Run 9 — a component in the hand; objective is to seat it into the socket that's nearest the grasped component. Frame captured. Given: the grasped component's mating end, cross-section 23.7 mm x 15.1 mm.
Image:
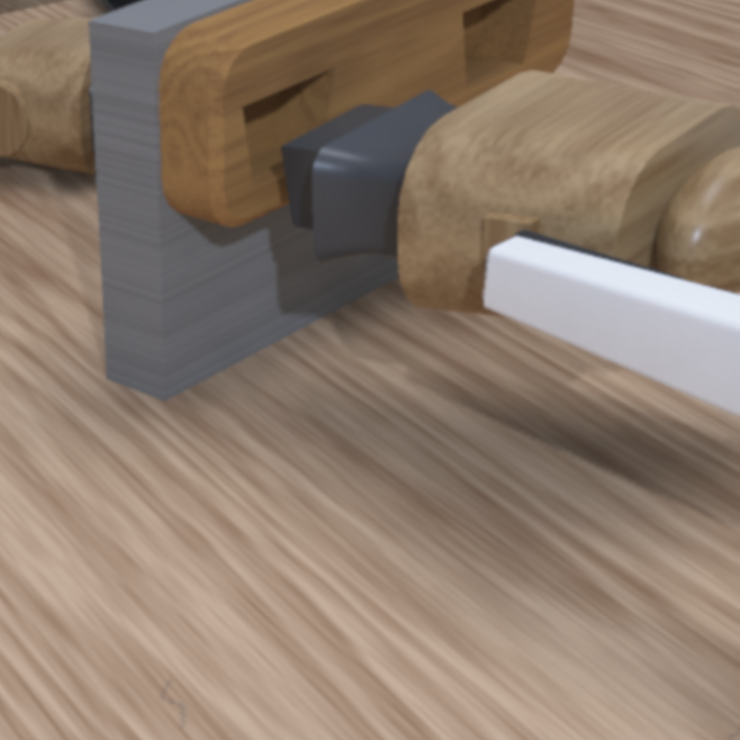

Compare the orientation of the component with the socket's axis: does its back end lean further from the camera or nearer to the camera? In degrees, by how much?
Further, 3°
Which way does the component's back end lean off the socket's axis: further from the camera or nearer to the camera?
Further
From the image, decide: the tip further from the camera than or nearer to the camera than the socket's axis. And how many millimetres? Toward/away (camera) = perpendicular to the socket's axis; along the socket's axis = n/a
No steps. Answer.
Further, 5.0 mm
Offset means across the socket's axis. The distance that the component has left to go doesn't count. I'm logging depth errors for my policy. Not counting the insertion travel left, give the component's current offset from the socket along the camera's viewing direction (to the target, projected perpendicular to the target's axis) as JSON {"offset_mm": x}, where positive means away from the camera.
{"offset_mm": 5.0}
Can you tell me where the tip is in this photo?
x=319, y=167
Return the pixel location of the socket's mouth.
x=288, y=130
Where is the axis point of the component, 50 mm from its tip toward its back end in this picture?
x=597, y=205
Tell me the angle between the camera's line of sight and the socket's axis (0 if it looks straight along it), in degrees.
53°
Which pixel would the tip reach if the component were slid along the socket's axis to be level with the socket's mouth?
x=298, y=161
